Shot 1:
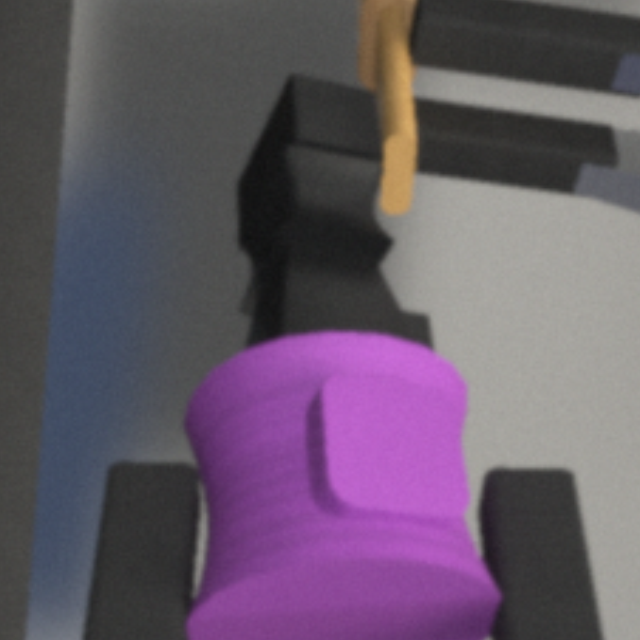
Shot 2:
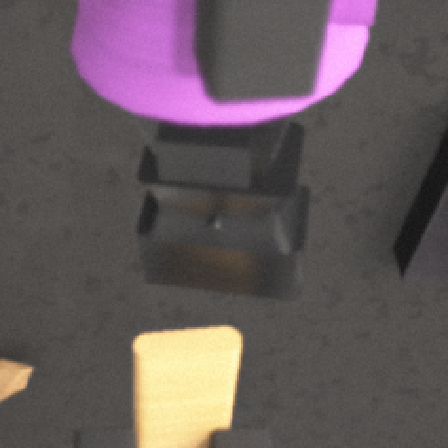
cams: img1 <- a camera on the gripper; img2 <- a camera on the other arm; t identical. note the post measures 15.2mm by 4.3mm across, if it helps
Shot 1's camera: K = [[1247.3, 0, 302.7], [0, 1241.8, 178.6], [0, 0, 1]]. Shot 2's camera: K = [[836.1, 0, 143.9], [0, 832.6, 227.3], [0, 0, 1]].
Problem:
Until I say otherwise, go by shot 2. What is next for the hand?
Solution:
Swing the held component's tail end 5° right and 5° away from the camera, pivoting on its leading end. Roll it 19° counterclockwise, as seen from its tail end. Shift the held component 4.4 mm left and 14.7 mm toward the camera. Then slide it straight on.

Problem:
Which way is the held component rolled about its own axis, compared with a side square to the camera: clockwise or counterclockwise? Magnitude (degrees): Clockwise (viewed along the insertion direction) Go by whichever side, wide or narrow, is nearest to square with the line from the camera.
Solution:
Clockwise, 11°

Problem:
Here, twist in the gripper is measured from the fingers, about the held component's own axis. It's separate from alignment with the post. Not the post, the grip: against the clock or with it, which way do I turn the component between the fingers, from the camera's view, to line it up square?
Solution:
against

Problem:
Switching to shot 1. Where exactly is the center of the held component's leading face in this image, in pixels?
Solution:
(303, 139)

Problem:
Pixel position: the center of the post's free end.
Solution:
(398, 175)

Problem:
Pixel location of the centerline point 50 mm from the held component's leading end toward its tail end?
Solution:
(329, 473)

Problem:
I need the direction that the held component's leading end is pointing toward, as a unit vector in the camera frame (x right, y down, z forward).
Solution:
[-0.06, -0.75, 0.66]

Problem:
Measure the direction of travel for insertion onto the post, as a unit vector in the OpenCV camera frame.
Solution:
[0.01, -0.67, 0.74]

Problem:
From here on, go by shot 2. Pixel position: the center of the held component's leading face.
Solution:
(225, 261)

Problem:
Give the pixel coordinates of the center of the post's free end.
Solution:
(187, 342)

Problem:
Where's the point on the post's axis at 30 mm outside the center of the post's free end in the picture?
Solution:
(199, 184)

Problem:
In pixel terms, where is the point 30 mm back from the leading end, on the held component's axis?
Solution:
(220, 113)

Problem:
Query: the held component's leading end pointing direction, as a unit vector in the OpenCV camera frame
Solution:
[0.10, 0.64, 0.76]

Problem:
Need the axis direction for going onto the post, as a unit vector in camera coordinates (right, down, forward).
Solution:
[-0.01, 0.71, 0.71]

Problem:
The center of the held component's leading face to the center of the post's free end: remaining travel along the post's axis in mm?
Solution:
1.7 mm

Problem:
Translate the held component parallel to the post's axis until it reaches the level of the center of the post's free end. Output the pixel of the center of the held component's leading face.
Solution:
(225, 268)

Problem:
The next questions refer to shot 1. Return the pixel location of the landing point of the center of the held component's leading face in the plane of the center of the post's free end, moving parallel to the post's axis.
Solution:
(303, 132)
